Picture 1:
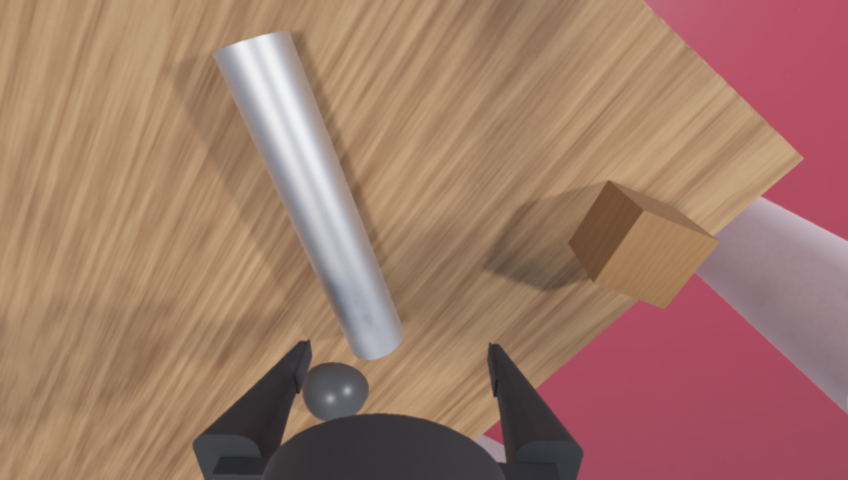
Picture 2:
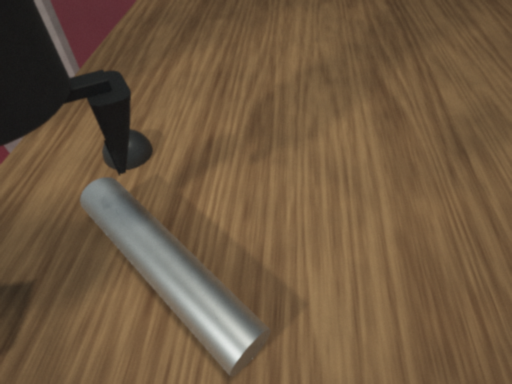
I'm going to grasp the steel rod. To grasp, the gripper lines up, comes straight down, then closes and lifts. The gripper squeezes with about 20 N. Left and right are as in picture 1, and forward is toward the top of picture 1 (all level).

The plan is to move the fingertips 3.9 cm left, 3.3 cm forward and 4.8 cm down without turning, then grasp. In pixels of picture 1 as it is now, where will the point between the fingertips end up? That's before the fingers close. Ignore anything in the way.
[320, 222]

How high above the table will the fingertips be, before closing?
2.4 cm

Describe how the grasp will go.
It slips out of the fingers as they lift.

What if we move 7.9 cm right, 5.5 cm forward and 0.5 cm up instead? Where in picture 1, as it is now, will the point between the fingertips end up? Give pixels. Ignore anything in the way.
[638, 230]

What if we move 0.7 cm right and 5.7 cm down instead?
[421, 274]

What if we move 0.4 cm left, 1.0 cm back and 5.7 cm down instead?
[398, 289]

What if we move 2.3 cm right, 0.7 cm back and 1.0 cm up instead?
[459, 383]
